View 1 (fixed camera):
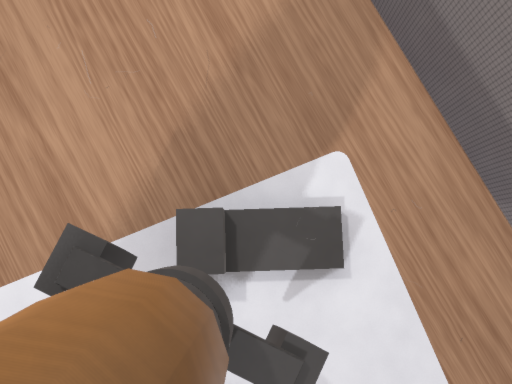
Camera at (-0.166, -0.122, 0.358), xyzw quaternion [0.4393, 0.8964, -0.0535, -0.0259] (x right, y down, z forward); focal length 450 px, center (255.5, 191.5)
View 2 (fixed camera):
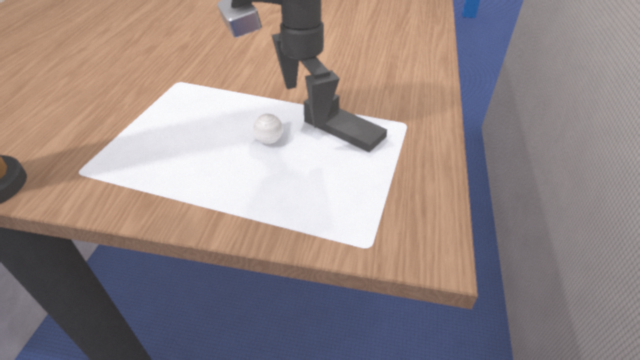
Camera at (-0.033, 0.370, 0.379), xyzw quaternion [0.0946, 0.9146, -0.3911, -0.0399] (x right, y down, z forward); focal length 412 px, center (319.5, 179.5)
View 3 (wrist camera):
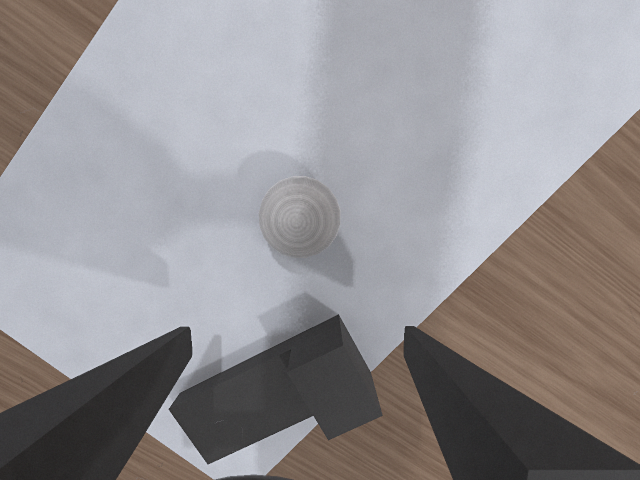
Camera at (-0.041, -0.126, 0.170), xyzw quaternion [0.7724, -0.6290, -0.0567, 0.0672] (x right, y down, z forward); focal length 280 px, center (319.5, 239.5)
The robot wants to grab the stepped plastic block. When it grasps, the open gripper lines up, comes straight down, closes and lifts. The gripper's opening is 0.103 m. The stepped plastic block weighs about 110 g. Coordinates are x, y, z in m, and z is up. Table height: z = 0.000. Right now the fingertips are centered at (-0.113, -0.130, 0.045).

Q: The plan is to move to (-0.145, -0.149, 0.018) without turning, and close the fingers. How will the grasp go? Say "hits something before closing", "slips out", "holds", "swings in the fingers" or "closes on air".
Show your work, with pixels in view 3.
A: Open fingertips: (237, 370) and (409, 370)
Their height above the table: 0.018 m
Way in: clear.
The fingers overlap it by 0.019 m from their tips.
Width at the pads: 0.047 m
Once gripped, the pads press on it head-on.
Weight: about 110 g
Center of mass: (289, 387), 0.032 m horizontally from the middle of where it's gripped
The pads can hold that.
Answer: holds
